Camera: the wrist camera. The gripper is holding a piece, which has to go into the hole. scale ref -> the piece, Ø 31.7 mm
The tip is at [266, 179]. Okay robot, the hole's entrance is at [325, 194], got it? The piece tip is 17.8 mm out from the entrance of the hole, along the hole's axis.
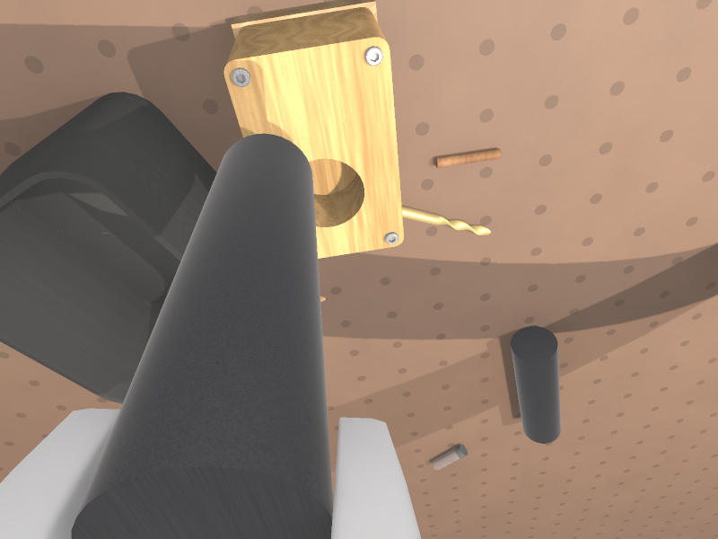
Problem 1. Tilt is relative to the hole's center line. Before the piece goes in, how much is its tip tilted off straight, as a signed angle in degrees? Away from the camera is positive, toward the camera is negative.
+8°

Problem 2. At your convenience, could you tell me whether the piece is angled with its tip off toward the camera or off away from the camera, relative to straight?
Away

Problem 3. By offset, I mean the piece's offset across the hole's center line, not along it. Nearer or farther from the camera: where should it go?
farther

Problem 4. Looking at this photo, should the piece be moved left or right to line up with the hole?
It should be moved right.

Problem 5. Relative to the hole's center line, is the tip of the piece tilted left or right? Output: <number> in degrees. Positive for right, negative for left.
0

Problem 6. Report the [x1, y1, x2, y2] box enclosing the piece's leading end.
[219, 133, 312, 220]

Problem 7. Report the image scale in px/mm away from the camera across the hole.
2.2

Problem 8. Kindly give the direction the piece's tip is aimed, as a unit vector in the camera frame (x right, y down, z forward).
[-0.11, -0.54, 0.83]

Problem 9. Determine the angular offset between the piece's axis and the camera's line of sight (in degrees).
22 degrees

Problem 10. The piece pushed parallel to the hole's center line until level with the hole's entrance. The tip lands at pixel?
[269, 155]
